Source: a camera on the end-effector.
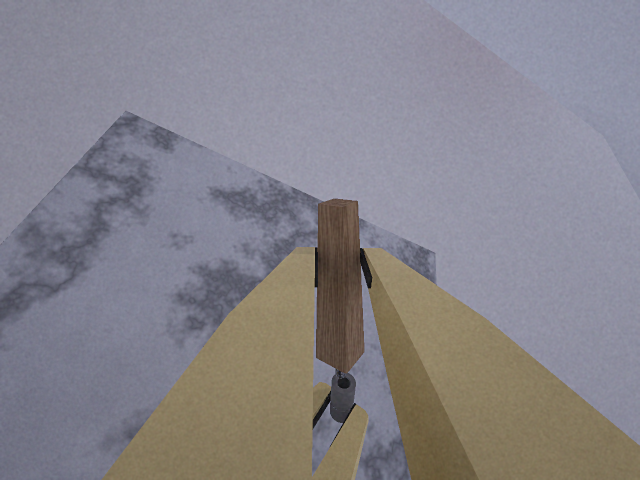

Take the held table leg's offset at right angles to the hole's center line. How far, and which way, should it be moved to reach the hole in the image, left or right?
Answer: 2.1 mm right

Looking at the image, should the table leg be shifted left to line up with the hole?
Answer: No

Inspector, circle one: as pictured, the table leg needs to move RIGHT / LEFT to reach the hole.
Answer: Right

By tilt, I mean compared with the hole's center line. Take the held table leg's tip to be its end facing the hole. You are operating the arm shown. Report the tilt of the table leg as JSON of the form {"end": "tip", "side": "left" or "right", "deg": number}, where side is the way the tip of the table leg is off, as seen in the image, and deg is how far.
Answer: {"end": "tip", "side": "right", "deg": 4.3}

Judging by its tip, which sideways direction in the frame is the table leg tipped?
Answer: Right

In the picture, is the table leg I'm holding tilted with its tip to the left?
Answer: No

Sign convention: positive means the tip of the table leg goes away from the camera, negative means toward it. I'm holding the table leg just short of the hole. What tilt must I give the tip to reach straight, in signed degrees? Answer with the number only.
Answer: 5.9

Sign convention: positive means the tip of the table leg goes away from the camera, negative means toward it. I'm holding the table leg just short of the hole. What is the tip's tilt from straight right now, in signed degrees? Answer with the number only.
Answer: -5.9

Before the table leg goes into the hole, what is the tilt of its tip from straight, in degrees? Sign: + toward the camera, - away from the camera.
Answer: +5.9°
